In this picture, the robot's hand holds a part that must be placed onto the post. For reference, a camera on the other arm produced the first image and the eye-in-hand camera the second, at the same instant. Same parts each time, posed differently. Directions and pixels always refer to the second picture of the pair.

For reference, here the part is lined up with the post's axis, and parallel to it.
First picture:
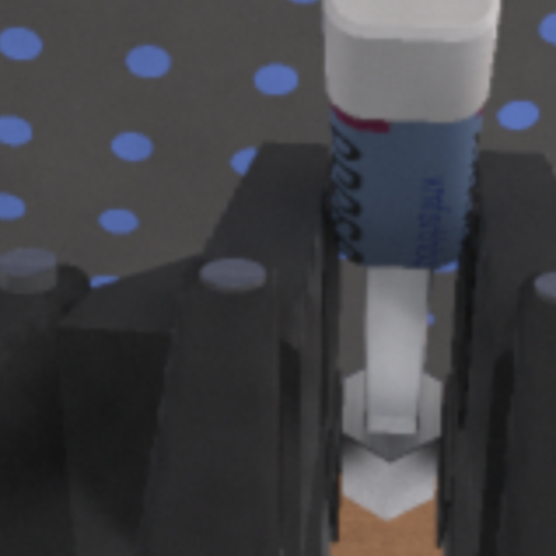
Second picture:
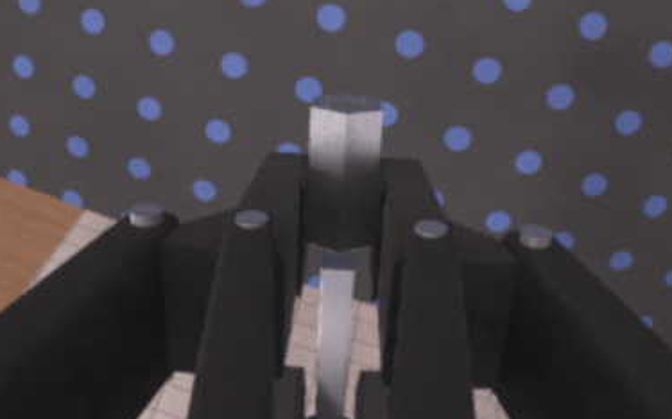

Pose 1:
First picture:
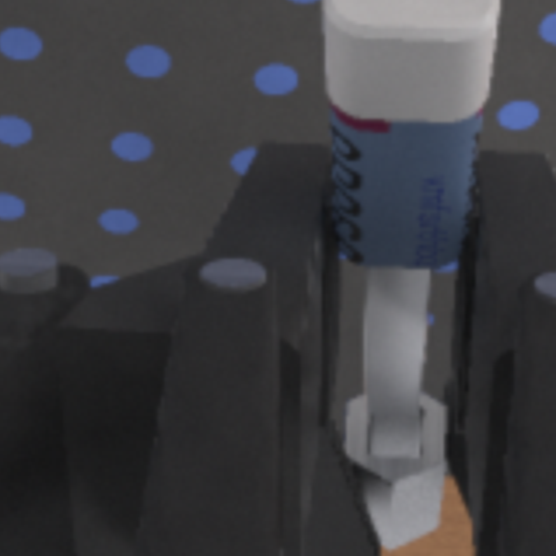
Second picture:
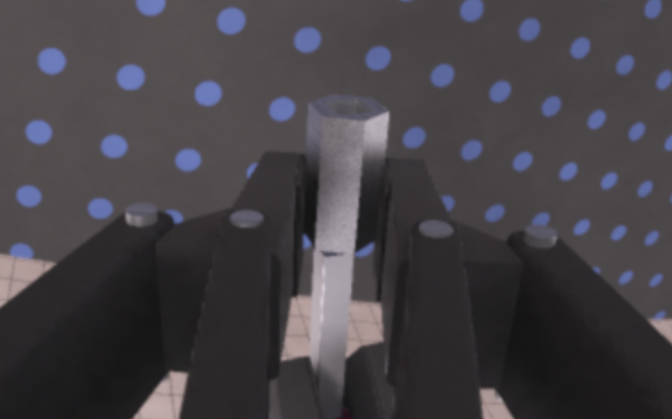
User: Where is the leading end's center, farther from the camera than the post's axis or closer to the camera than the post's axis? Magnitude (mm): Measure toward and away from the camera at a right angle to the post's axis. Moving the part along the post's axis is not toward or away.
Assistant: 3.4 mm closer
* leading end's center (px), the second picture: [339, 236]
